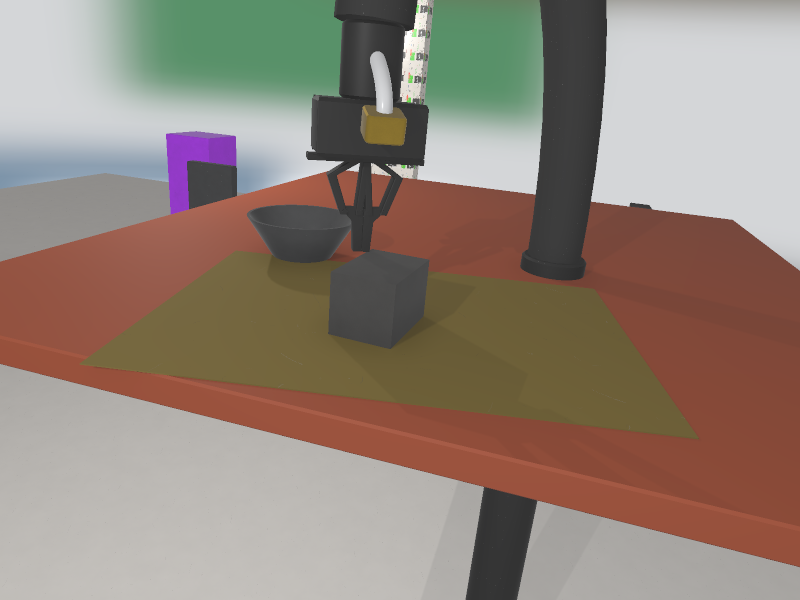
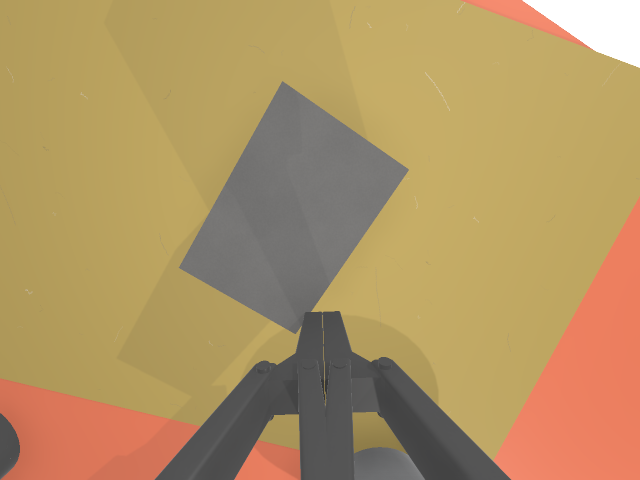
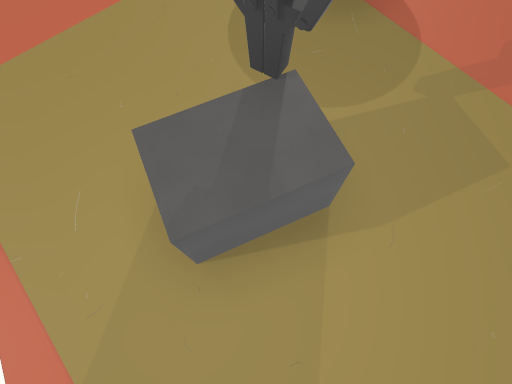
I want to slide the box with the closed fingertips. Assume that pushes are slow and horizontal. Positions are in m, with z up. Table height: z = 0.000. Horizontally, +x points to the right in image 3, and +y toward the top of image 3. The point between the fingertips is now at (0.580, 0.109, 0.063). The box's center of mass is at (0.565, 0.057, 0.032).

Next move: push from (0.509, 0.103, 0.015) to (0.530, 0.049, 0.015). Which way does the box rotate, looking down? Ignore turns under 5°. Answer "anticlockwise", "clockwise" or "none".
anticlockwise
